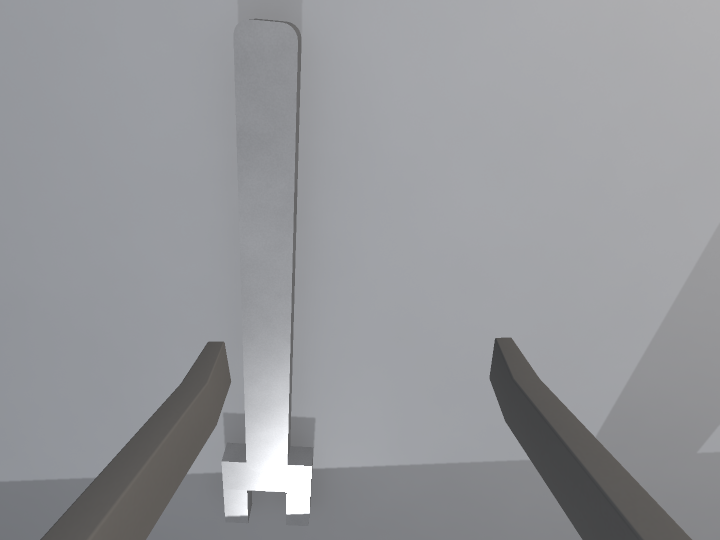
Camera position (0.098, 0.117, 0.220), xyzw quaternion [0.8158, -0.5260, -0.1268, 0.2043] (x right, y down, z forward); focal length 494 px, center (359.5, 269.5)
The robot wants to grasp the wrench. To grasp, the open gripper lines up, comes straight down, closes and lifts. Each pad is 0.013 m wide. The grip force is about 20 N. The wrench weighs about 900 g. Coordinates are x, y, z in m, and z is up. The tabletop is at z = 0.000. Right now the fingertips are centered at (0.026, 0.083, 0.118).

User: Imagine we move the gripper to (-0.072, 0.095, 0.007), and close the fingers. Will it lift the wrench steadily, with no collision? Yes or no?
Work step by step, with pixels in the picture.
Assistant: Open fingertips: (200, 356) and (327, 354)
Their height above the table: 0.007 m
Way in: clear.
The fingers overlap it by 0.008 m from their tips.
Width at the pads: 0.025 m
Once gripped, the pads press on it about 5° from head-on.
Weight: about 900 g
Center of mass: (268, 353), 0.002 m horizontally from the middle of where it's gripped
The pads can hold that.
Answer: Yes
